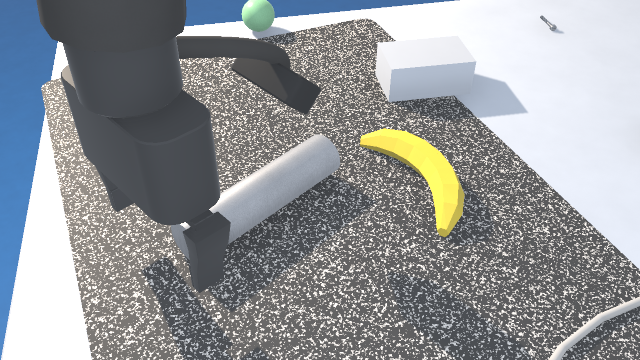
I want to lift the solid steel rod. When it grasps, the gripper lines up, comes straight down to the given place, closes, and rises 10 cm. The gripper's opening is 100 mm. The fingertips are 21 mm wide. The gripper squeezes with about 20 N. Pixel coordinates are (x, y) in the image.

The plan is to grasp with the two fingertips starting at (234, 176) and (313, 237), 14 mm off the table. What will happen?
It's held firmly, and lifts cleanly.
